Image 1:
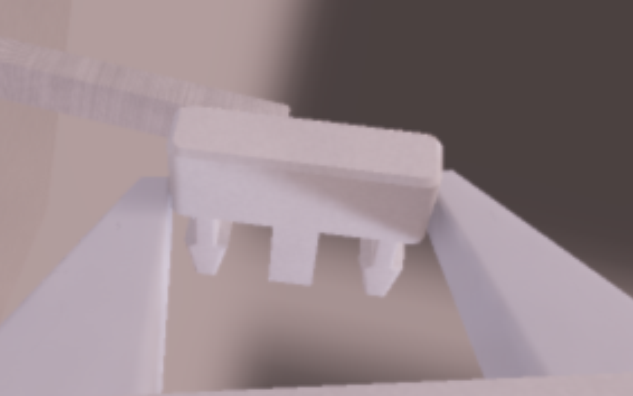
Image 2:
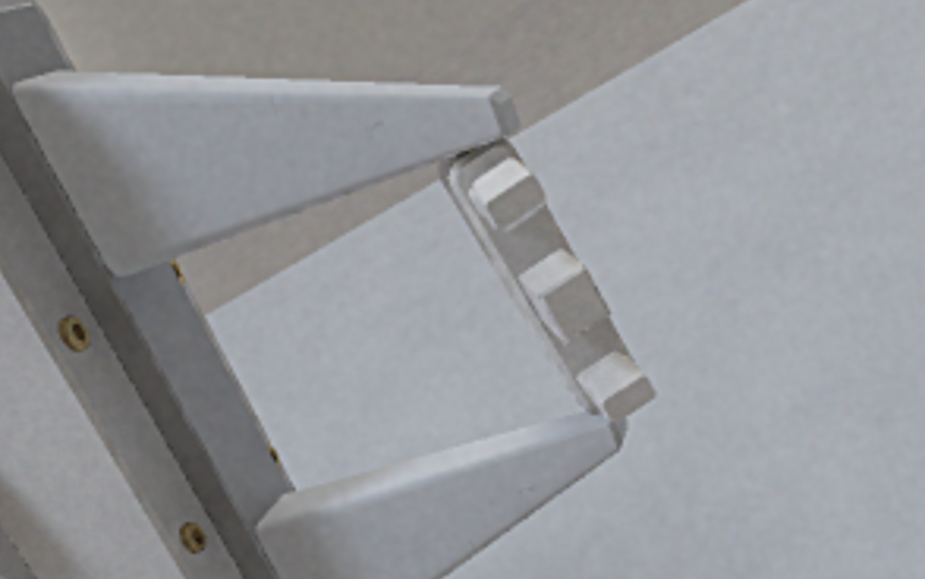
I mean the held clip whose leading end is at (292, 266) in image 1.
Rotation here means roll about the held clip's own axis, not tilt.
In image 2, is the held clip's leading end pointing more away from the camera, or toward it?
Toward
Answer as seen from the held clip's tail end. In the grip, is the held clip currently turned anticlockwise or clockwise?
Clockwise
